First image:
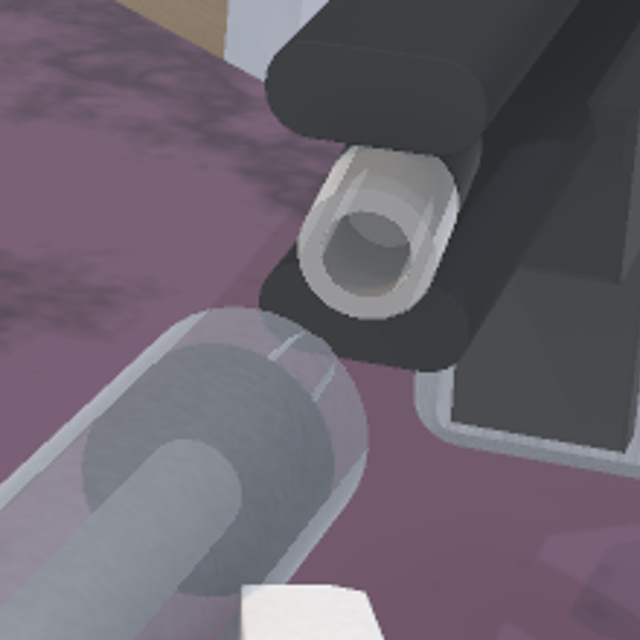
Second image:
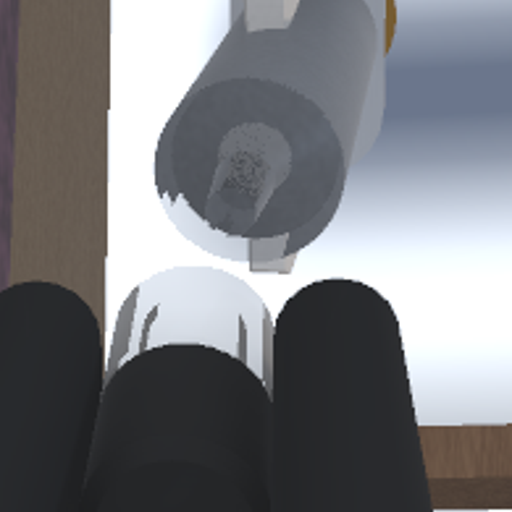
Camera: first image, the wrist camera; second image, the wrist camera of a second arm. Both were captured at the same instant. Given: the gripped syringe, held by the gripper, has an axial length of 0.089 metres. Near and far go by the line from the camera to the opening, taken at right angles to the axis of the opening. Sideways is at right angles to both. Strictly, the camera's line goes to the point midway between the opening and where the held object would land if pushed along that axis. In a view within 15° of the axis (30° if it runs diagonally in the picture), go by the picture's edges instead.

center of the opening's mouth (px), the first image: (366, 254)
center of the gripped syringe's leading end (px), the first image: (307, 361)
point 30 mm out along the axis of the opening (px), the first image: (282, 435)
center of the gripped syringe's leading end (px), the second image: (230, 212)
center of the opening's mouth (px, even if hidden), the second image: (194, 338)
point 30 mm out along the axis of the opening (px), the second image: (210, 178)
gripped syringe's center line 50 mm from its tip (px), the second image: (288, 81)
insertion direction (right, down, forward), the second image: [-0.05, 0.36, -0.93]
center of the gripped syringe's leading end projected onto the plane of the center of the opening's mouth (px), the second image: (221, 337)
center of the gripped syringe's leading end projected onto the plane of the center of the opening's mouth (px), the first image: (368, 232)
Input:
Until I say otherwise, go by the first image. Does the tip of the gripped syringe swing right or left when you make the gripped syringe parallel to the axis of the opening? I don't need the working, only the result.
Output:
left
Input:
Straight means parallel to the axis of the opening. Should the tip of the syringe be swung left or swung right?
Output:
It should be swung left.
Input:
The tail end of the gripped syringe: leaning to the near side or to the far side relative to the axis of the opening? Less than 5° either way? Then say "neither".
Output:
neither
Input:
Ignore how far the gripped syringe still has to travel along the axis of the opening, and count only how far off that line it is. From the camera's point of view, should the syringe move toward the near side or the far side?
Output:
Toward the far side.
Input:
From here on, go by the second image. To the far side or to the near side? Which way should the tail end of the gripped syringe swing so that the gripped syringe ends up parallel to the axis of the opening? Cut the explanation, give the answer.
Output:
near side
